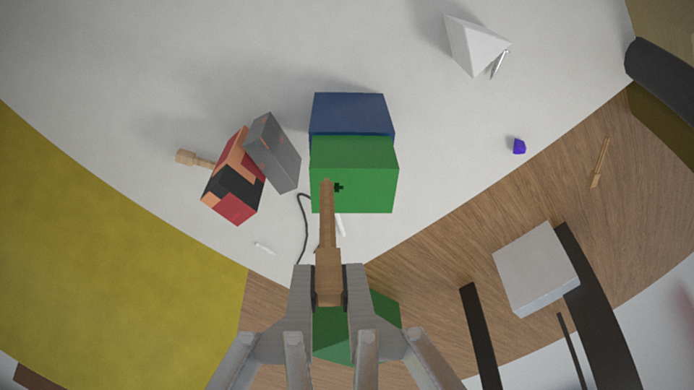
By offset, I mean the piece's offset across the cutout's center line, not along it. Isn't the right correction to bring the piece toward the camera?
No
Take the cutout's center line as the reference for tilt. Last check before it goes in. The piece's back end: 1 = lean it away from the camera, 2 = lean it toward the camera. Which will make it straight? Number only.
1
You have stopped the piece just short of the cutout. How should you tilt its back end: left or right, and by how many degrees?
Left, 1.9°
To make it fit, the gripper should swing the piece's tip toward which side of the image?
Right
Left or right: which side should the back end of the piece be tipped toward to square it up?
Left
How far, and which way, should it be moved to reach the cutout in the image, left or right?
6.0 mm right
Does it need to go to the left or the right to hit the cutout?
right
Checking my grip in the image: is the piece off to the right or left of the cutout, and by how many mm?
Left, 6.0 mm
